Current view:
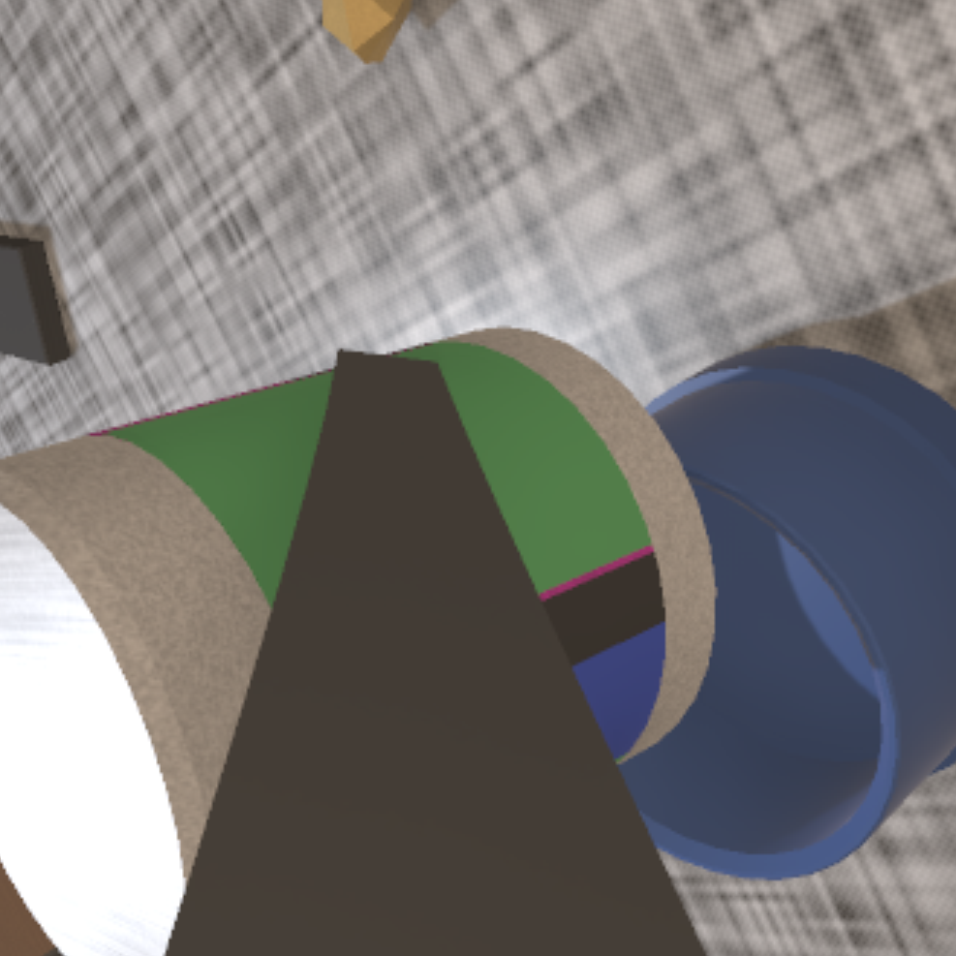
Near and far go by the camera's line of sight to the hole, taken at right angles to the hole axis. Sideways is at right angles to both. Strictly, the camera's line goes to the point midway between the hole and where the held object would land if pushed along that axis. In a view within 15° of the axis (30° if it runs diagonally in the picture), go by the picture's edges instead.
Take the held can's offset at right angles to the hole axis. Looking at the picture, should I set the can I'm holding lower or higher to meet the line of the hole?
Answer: lower
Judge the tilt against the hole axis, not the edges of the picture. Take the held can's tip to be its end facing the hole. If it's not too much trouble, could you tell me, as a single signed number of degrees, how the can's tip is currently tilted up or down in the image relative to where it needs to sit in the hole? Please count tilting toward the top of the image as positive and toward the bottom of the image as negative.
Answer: -7.2°
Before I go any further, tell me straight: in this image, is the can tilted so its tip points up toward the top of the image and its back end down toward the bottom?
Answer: No
